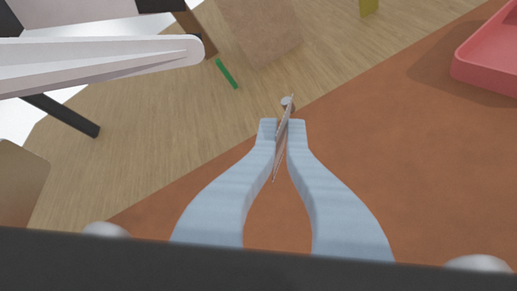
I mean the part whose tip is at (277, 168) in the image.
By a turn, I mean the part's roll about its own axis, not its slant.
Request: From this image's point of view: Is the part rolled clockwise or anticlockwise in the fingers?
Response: clockwise
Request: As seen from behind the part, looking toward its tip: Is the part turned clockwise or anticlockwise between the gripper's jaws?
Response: clockwise
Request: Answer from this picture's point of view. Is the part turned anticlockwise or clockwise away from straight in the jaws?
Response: clockwise
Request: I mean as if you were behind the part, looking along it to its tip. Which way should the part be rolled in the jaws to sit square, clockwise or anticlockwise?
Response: anticlockwise
